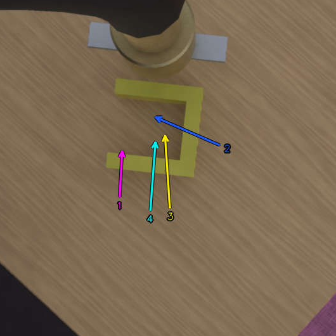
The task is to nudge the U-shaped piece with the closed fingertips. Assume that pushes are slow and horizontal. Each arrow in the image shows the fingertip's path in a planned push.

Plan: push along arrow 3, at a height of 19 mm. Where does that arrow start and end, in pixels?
From (169, 207) to (165, 135)

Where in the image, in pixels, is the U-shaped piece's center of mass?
(164, 129)

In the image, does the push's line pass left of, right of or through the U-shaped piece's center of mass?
Through it

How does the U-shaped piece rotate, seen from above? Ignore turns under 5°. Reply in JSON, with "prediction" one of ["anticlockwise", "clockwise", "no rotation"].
{"prediction": "no rotation"}
